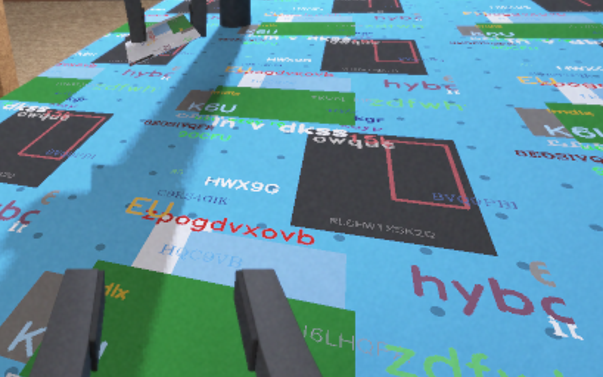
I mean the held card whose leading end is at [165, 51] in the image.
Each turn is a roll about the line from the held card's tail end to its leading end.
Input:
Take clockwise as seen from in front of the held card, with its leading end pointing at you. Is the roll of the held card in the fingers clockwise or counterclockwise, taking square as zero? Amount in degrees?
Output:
Counterclockwise, 17.2°

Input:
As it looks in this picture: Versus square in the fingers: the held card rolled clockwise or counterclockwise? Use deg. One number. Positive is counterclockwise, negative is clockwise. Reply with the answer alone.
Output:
17.2

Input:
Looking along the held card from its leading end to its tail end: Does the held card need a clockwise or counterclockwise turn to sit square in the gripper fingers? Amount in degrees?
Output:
Clockwise, 17.2°
